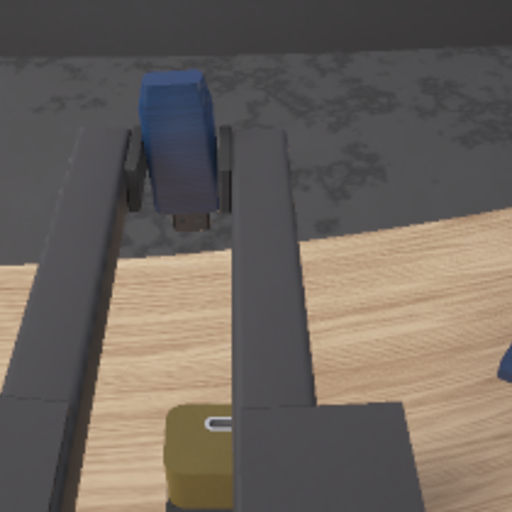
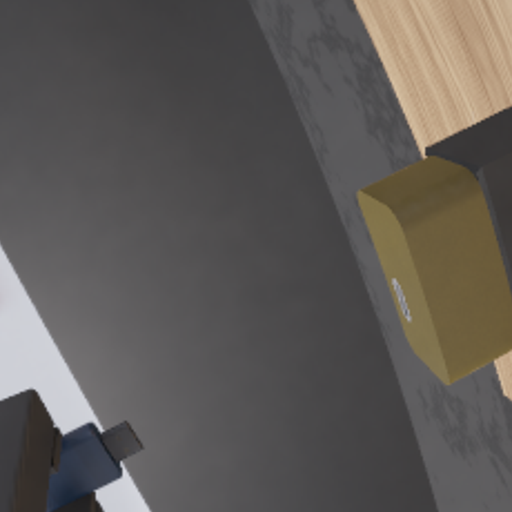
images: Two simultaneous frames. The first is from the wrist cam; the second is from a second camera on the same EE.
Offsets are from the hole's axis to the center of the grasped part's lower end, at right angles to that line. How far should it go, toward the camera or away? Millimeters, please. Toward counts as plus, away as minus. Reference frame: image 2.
+8 mm
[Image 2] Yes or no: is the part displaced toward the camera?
No
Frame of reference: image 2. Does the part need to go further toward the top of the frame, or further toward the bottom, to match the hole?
Further toward the top
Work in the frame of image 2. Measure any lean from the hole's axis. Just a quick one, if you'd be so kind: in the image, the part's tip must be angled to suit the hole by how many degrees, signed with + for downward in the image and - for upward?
+4°
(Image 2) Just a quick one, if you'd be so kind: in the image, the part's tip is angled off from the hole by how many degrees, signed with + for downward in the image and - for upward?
-4°
